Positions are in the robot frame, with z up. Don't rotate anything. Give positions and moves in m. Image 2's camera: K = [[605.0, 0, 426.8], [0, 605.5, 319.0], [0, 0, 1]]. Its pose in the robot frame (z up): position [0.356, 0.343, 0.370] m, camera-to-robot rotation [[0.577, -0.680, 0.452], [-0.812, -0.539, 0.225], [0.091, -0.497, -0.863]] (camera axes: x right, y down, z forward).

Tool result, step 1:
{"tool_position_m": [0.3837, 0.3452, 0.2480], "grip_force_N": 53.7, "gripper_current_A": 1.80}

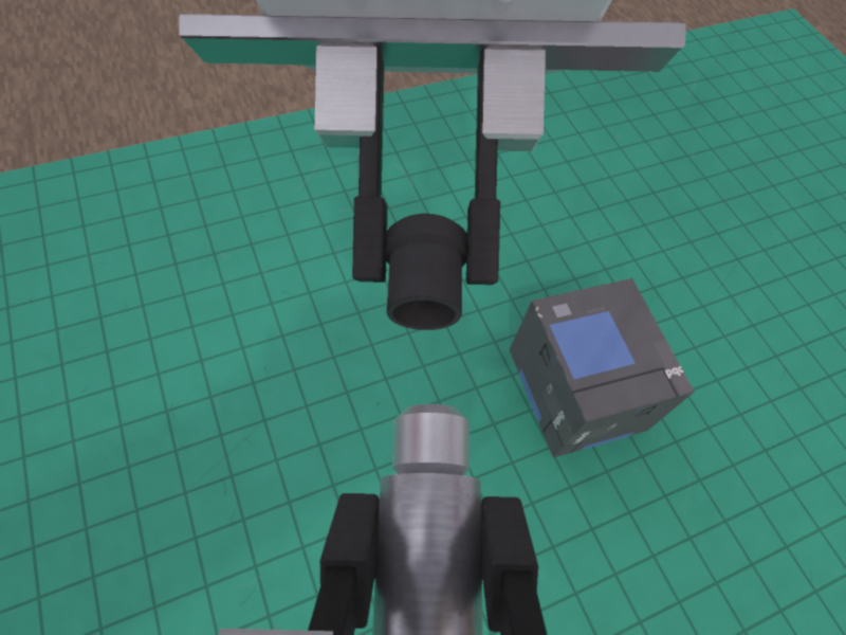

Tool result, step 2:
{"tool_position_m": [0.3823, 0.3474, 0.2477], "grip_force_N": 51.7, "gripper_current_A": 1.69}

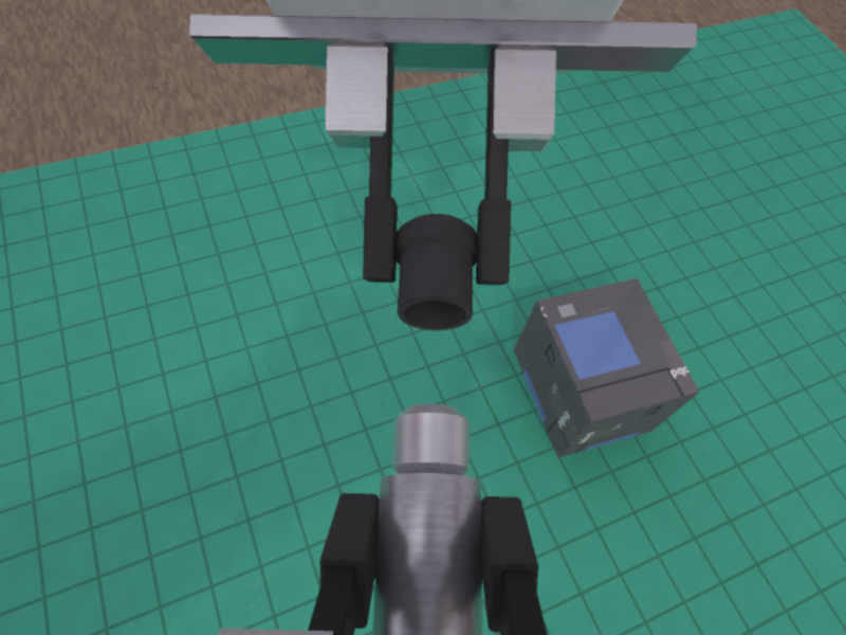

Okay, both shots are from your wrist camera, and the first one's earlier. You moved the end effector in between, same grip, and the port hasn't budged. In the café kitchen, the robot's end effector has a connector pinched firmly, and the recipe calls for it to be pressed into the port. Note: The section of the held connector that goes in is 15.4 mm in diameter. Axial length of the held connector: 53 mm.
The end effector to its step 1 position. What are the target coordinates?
[0.3837, 0.3452, 0.2480]
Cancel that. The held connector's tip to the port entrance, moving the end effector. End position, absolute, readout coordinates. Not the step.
[0.4082, 0.3632, 0.2351]
